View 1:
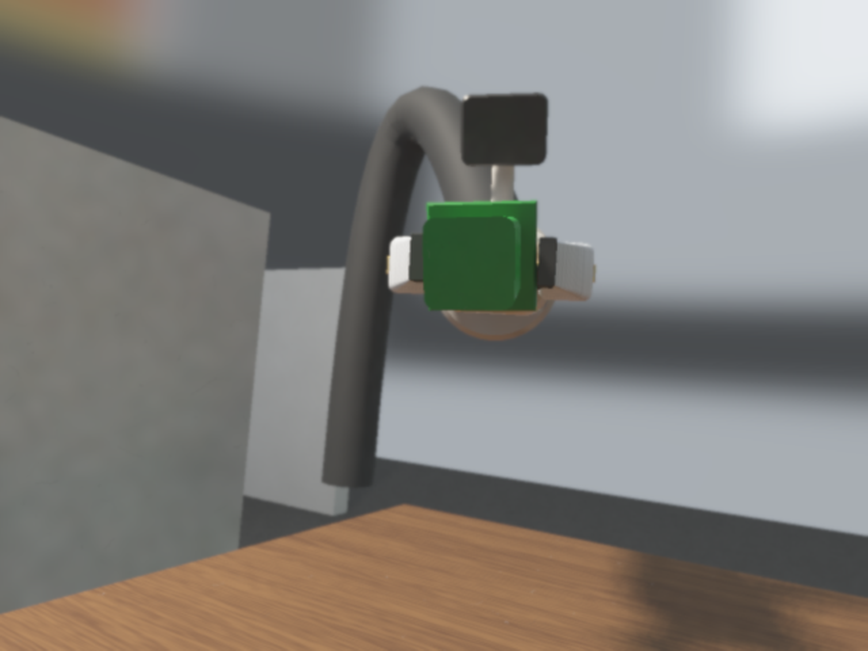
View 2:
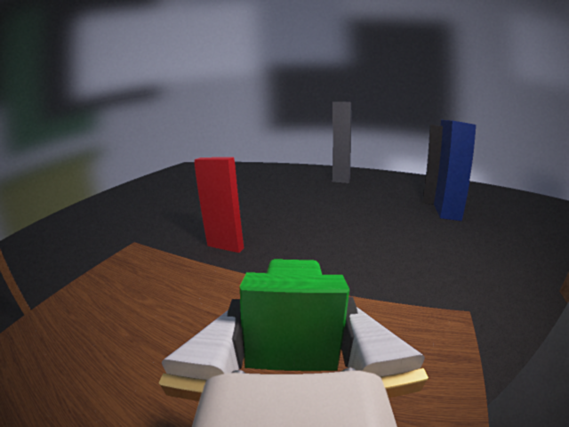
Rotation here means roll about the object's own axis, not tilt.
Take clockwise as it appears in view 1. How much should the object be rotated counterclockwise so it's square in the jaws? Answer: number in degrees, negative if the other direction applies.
-3
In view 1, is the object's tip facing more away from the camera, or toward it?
toward
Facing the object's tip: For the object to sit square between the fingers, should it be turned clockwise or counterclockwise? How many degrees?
clockwise, 3°
